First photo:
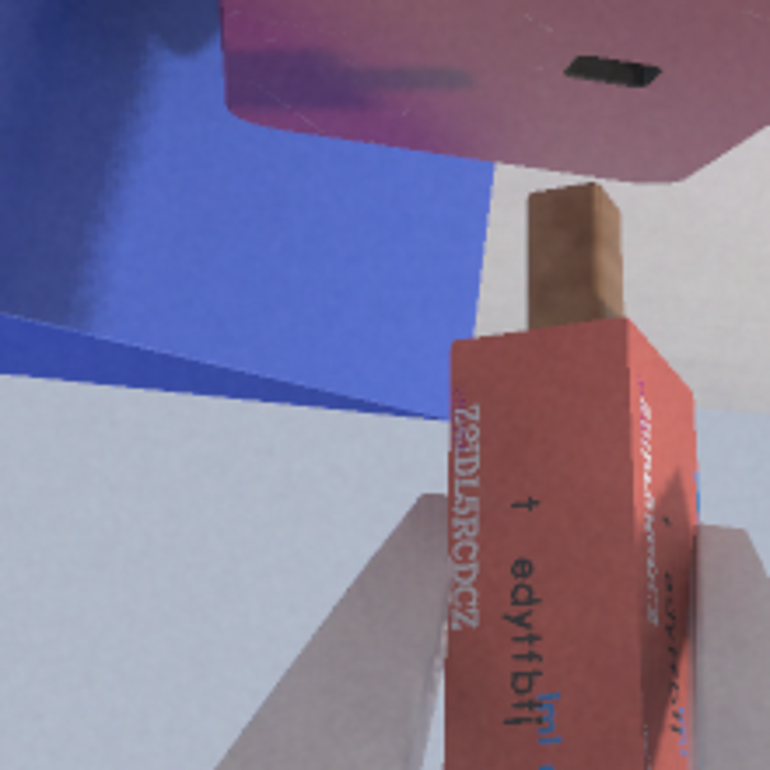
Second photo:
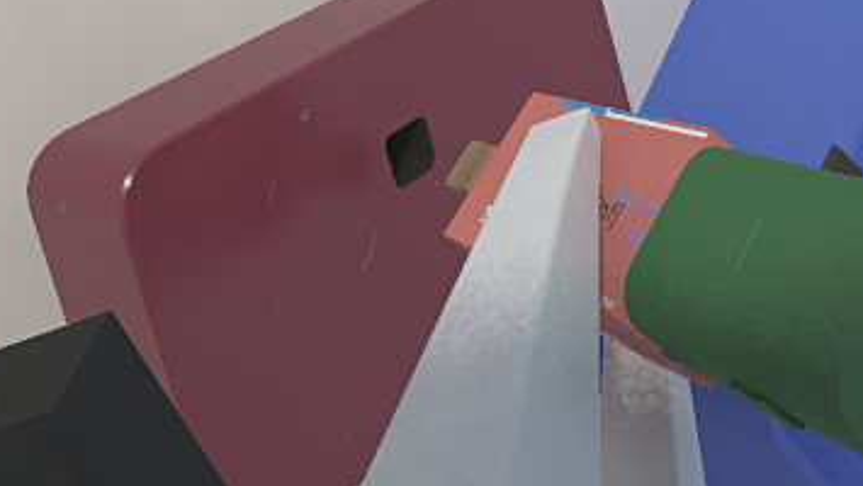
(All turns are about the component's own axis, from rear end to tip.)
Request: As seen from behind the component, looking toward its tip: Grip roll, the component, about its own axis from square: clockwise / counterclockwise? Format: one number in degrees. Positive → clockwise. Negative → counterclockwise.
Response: -19.7
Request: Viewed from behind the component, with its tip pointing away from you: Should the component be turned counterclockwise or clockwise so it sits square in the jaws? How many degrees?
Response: Clockwise, 19.7°
